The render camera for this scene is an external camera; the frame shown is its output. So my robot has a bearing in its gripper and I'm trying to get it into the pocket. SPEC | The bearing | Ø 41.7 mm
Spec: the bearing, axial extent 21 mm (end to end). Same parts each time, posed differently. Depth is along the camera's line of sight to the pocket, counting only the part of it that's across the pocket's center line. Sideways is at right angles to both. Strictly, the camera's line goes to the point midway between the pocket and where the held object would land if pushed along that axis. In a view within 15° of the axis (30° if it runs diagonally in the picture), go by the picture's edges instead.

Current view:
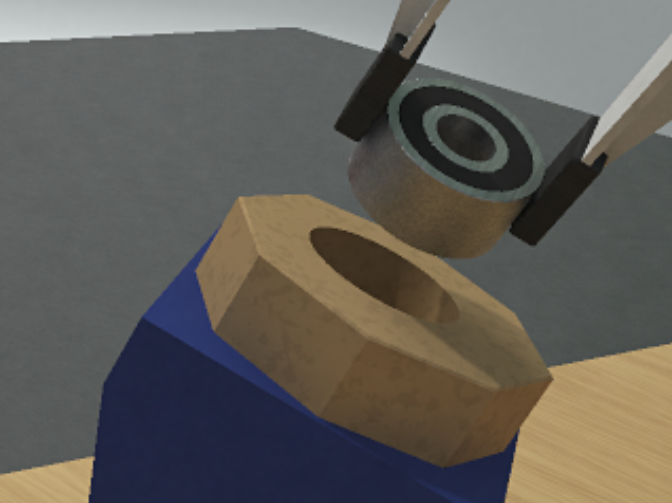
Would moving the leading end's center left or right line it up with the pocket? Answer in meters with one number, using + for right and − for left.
0.0018
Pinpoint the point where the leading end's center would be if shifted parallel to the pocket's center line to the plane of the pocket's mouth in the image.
[379, 268]
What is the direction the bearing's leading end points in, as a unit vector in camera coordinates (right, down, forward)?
[-0.28, 0.63, 0.72]
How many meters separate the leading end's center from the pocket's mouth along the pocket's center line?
0.0218 m

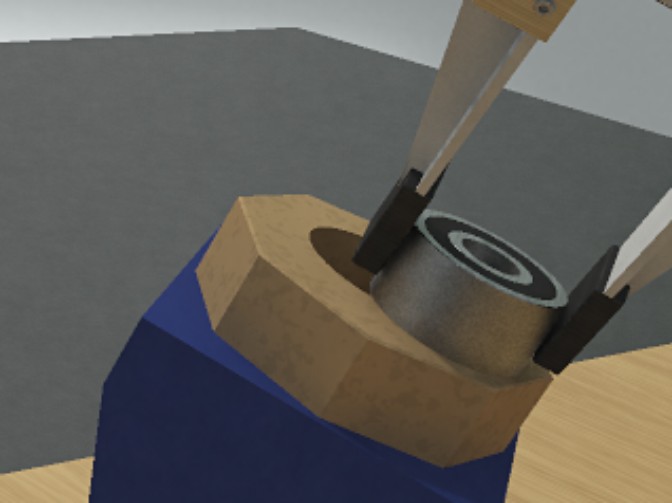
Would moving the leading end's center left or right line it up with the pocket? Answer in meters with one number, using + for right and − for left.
-0.0193
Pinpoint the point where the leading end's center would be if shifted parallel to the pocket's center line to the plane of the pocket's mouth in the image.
[445, 327]
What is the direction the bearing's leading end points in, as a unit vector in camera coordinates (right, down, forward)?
[-0.41, 0.81, 0.43]
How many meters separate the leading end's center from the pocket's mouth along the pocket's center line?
0.0002 m

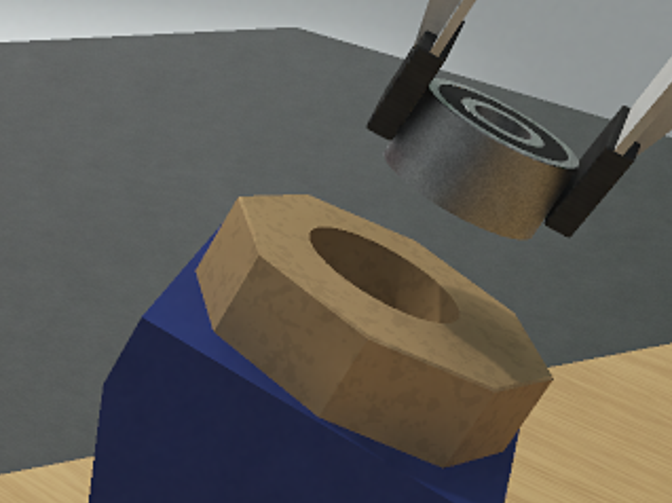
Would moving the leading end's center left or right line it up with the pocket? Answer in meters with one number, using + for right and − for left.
-0.0047
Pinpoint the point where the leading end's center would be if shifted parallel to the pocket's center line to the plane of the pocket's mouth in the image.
[405, 276]
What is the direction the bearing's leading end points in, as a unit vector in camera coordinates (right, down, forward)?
[-0.41, 0.81, 0.43]
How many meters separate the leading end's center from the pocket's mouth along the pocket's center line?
0.0255 m

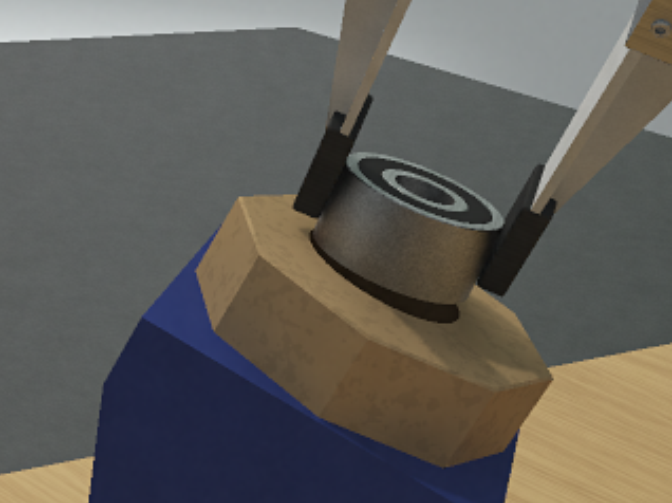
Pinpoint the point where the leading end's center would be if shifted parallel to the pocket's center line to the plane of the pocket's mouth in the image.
[385, 270]
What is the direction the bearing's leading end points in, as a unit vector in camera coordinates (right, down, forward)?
[-0.31, 0.86, 0.41]
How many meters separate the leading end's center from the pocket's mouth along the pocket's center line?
0.0025 m

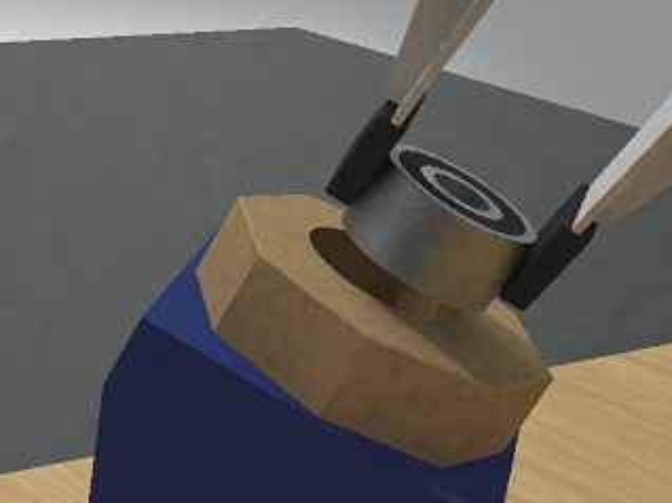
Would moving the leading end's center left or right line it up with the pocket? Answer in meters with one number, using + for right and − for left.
-0.0045
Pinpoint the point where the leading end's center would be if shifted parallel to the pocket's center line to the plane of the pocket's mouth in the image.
[396, 288]
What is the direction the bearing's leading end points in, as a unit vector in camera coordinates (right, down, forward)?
[-0.44, 0.78, 0.44]
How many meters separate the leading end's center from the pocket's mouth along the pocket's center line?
0.0086 m

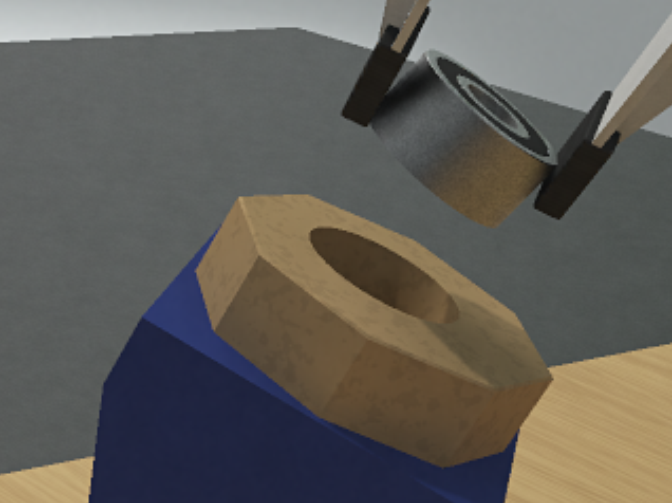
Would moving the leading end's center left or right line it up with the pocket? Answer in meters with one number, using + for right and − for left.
0.0034
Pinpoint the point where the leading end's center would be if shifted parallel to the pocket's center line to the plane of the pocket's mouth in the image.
[372, 267]
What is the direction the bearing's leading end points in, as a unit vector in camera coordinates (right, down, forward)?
[-0.57, 0.70, 0.43]
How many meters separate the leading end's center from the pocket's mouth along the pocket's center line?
0.0294 m
